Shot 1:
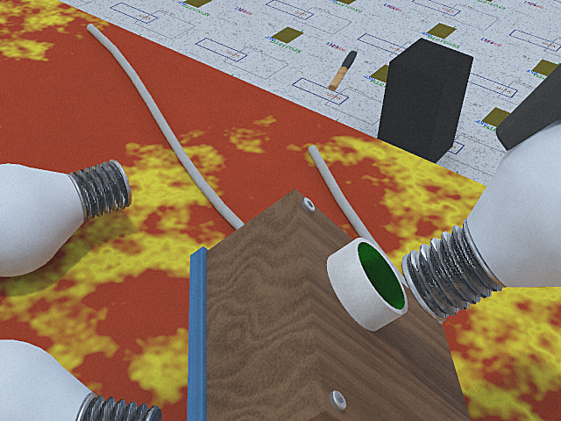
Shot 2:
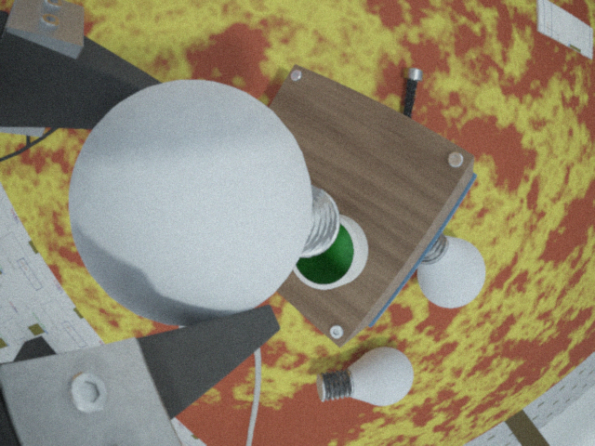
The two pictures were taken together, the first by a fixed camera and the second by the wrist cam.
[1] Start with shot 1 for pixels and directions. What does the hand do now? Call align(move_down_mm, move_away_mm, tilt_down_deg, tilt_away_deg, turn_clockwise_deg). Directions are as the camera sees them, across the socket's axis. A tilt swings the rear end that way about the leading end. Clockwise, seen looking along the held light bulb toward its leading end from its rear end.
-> align(-10.9, 1.5, -2, 1, 0)
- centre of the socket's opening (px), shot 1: (381, 275)
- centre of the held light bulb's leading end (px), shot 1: (421, 288)
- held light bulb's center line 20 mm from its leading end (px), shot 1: (473, 260)
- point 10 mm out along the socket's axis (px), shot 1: (405, 260)
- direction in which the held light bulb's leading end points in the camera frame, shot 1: [-0.77, 0.50, 0.40]
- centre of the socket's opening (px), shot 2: (321, 251)
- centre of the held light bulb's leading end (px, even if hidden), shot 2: (308, 221)
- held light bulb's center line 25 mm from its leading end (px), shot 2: (271, 215)
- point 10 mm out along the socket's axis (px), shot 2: (310, 252)
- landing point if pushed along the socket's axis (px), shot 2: (320, 222)
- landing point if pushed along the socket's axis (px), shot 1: (397, 303)
